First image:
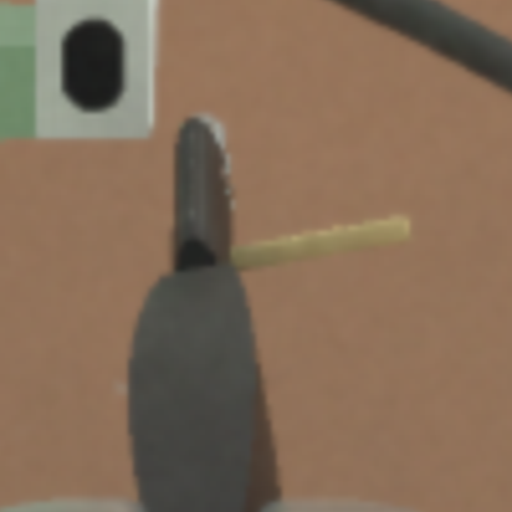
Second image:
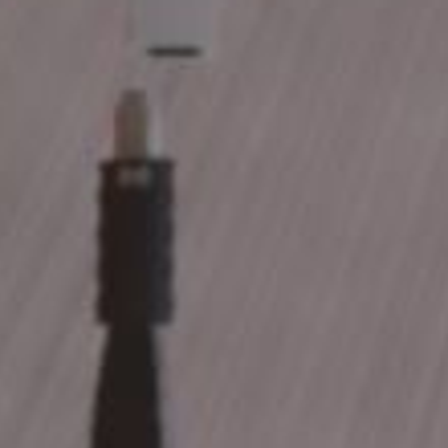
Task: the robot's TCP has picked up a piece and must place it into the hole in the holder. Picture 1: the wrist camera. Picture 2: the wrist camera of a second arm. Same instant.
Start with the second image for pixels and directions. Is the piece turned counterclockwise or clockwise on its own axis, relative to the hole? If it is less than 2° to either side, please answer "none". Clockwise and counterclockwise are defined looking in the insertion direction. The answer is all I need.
Counterclockwise
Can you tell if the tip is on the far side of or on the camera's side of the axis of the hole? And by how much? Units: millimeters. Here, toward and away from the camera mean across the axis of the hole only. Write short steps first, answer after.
The second image: tip at (137, 91), hole at (173, 51)
The first image: tip at (203, 139), hole at (93, 65)
Let g be the gap along the axis, d the offset away from the second image's camera, and s the offset to the right in the second image
s ≈ -3.0 mm
In the second image it looks 3.4 mm out along the axis: 0.96 g + 0.29 d = 3.4
In the first image it looks 6.0 mm across the axis (right is positive): 1.0 d - 0.07 s = 6.0
Solving: g = 1.8 mm, d = 5.8 mm
So: Far side, 5.8 mm
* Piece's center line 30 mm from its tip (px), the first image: (204, 408)
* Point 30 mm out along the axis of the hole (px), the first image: (69, 313)
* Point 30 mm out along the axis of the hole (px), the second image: (170, 414)
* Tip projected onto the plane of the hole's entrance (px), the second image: (138, 70)
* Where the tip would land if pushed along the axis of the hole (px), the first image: (203, 126)
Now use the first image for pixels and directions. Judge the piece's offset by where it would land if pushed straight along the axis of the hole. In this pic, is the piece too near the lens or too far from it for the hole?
Too far
